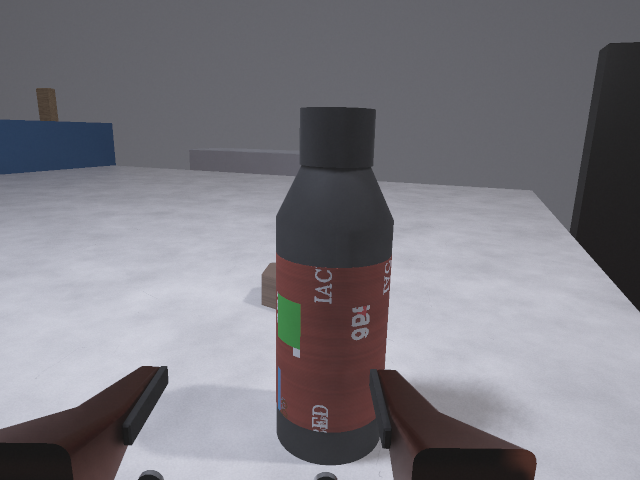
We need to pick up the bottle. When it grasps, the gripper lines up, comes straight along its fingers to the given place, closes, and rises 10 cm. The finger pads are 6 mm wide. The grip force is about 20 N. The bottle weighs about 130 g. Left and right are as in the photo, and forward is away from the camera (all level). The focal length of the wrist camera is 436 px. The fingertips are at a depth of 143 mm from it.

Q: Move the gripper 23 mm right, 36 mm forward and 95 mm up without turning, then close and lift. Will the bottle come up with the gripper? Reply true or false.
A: false

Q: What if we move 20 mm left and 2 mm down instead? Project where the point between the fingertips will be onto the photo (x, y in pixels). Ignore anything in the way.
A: (208, 380)

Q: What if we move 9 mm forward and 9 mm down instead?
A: (272, 384)
